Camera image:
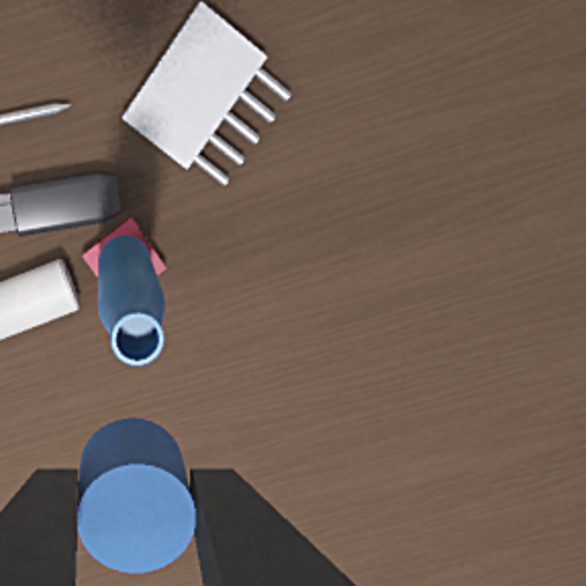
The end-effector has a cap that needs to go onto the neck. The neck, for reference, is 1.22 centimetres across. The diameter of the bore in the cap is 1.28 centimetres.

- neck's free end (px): (137, 339)
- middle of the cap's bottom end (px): (131, 466)
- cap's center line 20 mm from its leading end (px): (136, 517)
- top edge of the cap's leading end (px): (132, 417)
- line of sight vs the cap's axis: 21°
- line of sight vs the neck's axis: 13°
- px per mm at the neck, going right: 4.4
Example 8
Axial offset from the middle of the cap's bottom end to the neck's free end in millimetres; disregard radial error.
Can't tell exactly from nearly end-on: about 65 to 88 mm. A side view would settle it.
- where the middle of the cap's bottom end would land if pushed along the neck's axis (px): (120, 353)
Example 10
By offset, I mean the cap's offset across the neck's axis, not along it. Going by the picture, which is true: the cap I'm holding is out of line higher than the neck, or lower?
lower
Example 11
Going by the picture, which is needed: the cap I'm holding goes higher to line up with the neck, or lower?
higher
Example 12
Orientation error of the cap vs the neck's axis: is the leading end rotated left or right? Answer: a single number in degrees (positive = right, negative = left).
0
